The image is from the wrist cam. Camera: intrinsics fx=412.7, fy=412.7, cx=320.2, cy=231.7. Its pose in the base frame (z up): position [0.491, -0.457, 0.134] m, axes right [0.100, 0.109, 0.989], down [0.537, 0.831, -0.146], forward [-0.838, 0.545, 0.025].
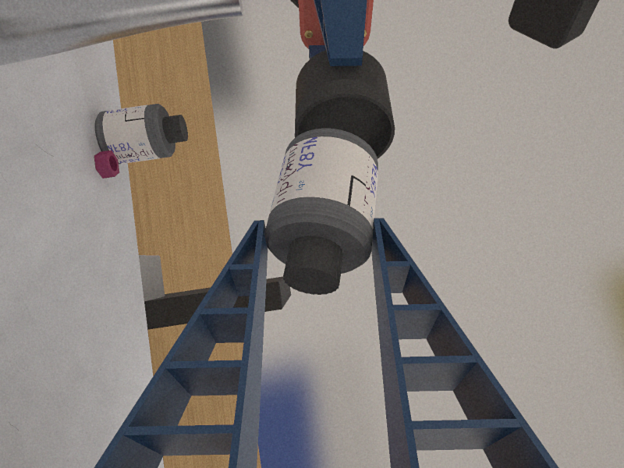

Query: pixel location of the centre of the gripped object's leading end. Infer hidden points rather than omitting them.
[331, 161]

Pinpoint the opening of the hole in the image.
[344, 135]

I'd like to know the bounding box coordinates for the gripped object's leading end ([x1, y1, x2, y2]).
[290, 128, 373, 188]

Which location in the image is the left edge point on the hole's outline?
[298, 138]

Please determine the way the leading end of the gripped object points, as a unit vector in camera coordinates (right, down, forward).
[0.14, -0.82, 0.56]

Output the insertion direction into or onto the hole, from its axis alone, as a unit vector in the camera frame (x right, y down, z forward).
[-0.02, -0.83, 0.56]

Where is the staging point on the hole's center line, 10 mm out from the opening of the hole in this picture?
[345, 152]

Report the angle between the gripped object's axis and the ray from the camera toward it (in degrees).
46 deg

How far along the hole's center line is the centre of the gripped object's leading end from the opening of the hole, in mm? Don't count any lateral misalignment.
14 mm

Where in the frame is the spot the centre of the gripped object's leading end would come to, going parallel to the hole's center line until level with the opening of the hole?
[330, 136]

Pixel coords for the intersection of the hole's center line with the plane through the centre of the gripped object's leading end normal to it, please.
[346, 160]

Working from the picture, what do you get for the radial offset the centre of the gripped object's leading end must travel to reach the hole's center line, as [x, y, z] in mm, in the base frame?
[0.6, 0.3, 5.9]

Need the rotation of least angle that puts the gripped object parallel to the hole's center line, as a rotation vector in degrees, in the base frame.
[3, -8, 1]

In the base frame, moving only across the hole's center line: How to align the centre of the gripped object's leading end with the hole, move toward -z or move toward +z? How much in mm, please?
+z, 6 mm

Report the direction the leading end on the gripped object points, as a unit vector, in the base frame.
[-0.89, -0.36, 0.27]
